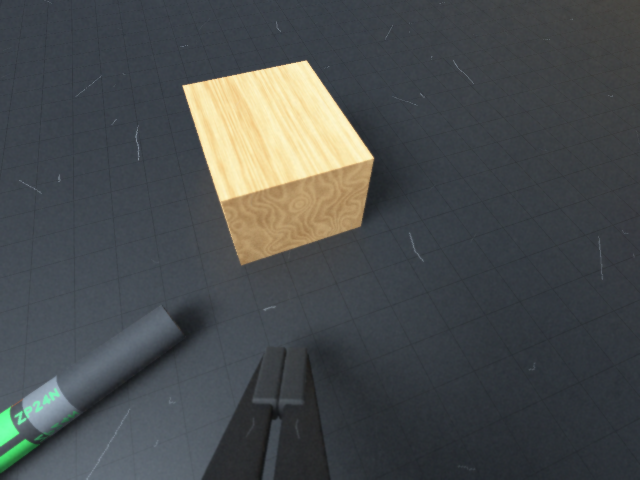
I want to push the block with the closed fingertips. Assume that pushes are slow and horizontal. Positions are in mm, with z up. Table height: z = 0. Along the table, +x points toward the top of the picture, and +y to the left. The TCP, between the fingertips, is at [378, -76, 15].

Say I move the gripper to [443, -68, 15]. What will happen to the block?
It slides along with almost no turn.

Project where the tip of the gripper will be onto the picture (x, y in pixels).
[277, 214]

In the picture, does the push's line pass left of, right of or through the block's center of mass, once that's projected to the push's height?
Through it

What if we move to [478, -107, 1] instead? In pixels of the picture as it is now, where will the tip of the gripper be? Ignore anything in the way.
[353, 179]

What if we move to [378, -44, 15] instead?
[196, 354]

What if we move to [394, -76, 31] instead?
[286, 297]
